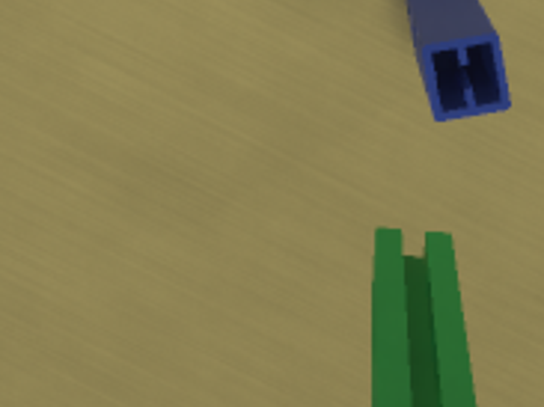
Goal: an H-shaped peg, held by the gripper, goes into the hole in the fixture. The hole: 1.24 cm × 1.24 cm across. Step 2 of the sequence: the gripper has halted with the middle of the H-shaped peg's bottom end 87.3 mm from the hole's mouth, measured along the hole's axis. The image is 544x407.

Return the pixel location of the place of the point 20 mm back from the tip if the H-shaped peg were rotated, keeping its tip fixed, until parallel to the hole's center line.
(423, 332)
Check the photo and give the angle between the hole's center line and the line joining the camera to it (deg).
17.0
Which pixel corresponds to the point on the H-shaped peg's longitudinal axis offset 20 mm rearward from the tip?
(415, 334)
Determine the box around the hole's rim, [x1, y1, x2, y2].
[432, 44, 500, 110]
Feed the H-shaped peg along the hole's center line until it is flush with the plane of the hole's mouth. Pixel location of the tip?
(378, 90)
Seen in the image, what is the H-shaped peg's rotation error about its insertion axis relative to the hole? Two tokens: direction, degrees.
clockwise 13.4
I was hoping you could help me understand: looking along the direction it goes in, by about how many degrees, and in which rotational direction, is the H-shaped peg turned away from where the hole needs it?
13.4° clockwise
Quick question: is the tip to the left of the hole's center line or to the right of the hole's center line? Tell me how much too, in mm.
18.0 mm left
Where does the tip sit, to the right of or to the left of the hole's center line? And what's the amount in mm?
18.0 mm left
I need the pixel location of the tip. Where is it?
(411, 267)
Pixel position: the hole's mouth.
(466, 77)
